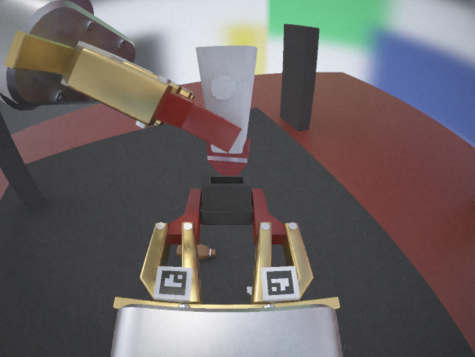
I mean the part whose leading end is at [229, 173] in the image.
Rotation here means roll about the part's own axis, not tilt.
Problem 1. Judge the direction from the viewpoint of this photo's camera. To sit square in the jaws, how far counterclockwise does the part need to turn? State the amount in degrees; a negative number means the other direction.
12

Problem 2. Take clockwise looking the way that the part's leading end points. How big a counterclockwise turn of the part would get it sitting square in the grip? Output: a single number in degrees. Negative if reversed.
12

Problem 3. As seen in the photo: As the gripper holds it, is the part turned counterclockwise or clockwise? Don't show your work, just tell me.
Clockwise
